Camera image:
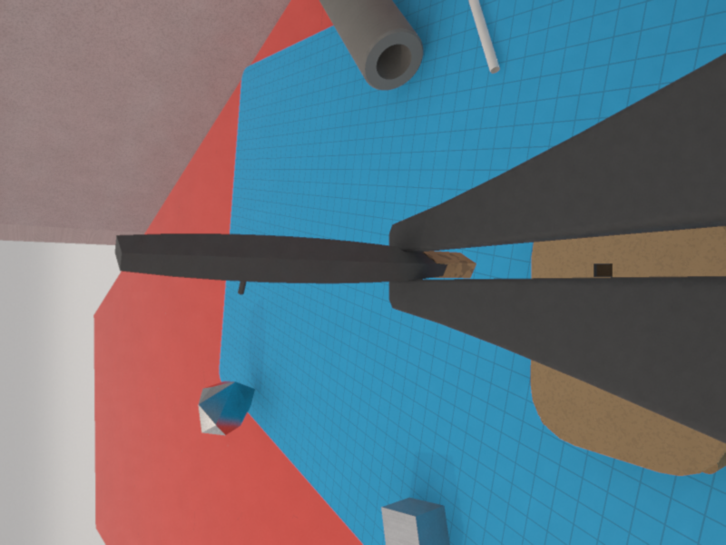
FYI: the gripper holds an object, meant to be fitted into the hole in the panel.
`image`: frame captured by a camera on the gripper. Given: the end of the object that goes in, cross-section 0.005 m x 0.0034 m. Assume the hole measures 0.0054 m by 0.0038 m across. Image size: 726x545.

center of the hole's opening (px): [602, 270]
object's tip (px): [465, 265]
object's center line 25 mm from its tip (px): [369, 261]
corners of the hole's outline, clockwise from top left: [593, 263], [612, 263], [612, 276], [593, 276]
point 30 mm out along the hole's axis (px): [542, 268]
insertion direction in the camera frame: [0.82, 0.02, 0.58]
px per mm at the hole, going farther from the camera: 3.4
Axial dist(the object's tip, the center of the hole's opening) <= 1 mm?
no
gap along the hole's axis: 62.8 mm
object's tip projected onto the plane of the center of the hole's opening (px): [617, 270]
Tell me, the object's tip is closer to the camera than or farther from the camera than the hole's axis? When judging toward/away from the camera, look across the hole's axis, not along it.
closer
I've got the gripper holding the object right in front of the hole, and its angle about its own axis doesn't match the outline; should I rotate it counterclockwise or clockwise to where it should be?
Rotate it 28.7° counterclockwise.
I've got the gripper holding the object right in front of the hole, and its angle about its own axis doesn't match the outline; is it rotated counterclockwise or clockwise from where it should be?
It's rotated 28.7° clockwise from where it should be.
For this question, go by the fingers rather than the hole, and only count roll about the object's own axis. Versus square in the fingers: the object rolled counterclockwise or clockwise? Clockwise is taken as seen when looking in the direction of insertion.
clockwise
